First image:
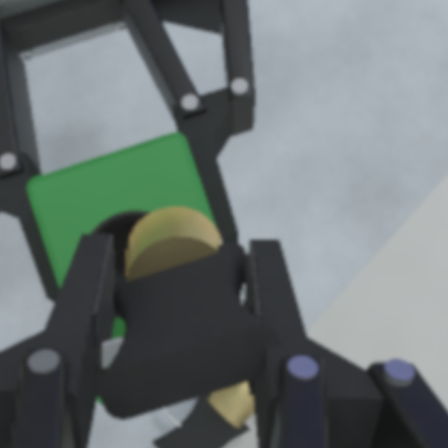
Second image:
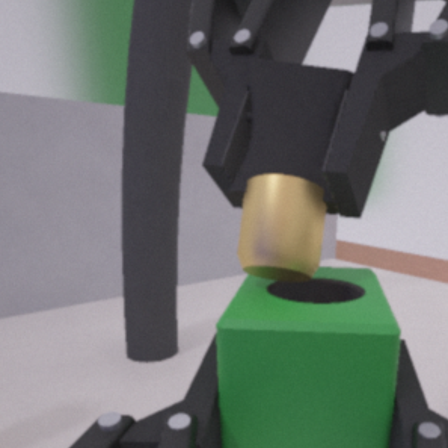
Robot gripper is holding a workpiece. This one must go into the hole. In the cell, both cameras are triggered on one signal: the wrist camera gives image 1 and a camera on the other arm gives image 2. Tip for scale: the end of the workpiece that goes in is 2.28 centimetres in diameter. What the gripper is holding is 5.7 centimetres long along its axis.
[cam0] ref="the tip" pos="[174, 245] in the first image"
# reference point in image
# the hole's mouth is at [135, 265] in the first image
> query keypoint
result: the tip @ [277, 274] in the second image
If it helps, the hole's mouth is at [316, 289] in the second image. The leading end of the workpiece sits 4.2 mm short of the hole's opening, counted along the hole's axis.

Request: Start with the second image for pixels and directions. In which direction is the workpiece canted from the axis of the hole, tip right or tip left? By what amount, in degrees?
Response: 6° left
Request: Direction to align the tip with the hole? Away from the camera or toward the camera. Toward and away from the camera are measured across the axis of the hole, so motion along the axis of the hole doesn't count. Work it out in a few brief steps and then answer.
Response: Tip at [277, 274], hole at [316, 289]
Gap along the axis ≈ 4.2 mm
Pushed straight in, it lands at [277, 289]
Its miss has a component of 0.8 px toward the camera
Scale that way ≈ 0.95 px/mm
Offset = 0.8 / 0.95 = 0.8 mm
Answer: away
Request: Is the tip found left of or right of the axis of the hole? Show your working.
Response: Tip at [277, 274], hole at [316, 289]
Gap along the axis ≈ 4.2 mm
Pushed straight in, it lands at [277, 289]
Its miss has a component of 39.1 px left
Scale that way ≈ 3.59 px/mm
Offset = 39.1 / 3.59 = 10.9 mm
Answer: left
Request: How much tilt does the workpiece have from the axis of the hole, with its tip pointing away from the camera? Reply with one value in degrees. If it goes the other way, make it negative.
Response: -25
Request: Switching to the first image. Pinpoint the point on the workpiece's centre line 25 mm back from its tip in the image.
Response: [180, 289]
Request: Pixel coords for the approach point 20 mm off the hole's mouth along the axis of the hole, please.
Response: [128, 262]
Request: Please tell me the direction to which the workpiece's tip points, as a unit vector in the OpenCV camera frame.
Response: [-0.10, -0.39, 0.92]
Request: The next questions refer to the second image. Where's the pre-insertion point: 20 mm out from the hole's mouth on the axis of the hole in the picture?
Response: [318, 215]
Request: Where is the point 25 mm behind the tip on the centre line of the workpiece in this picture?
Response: [287, 185]
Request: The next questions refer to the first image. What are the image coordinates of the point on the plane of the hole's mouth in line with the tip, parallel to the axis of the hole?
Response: [174, 246]
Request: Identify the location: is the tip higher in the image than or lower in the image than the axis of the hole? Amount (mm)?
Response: 4.8 mm higher
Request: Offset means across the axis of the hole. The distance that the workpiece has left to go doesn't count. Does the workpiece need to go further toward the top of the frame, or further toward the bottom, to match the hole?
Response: Further toward the bottom
